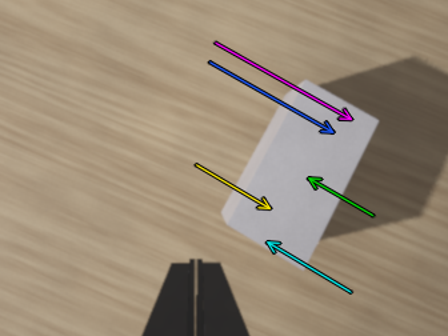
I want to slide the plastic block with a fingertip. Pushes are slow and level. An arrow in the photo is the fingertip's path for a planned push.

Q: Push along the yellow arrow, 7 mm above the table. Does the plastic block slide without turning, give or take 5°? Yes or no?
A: No

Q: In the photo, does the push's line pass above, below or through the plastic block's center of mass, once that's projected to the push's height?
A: Below it

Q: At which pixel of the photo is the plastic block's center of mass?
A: [293, 170]

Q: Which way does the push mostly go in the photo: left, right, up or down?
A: right

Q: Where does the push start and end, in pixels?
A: From [196, 164] to [269, 208]
